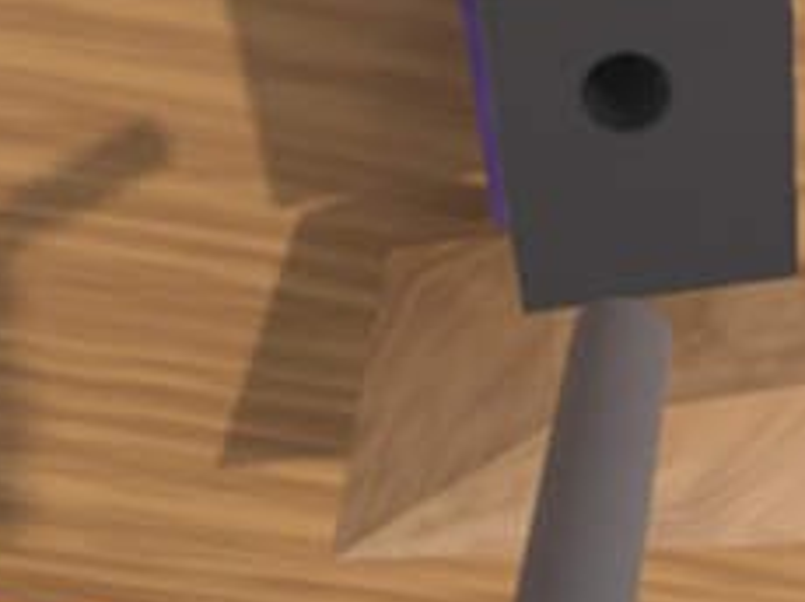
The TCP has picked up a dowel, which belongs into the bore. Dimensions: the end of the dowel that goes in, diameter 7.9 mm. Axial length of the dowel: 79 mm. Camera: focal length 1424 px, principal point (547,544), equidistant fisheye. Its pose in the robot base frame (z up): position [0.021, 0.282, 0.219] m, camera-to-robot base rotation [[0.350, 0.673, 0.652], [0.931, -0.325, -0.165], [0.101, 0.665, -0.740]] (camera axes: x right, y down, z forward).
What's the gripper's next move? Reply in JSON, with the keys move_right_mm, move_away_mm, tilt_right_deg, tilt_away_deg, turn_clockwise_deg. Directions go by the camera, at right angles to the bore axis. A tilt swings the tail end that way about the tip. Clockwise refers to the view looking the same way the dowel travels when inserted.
{"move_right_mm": 6.5, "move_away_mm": -1.7, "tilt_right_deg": 16, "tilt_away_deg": -2, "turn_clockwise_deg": 0}

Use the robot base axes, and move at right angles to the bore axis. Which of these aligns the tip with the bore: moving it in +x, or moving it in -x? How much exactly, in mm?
1 mm -x

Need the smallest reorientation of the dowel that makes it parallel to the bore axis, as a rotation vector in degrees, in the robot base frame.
[-16, -1, 0]

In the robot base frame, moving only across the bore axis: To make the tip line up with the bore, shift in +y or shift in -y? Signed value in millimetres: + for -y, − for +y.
-7

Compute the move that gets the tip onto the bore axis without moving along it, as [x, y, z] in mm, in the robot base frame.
[-1.3, 6.6, 0.0]

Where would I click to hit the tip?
(622,337)

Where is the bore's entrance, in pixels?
(625,94)

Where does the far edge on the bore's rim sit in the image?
(636,132)

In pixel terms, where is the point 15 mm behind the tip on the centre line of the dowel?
(598,472)

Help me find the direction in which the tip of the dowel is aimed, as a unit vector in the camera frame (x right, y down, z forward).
[0.15, -0.74, 0.66]

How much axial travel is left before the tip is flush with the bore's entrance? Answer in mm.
38 mm

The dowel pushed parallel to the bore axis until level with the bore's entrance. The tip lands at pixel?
(567,128)

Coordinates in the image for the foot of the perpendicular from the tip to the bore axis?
(698,295)
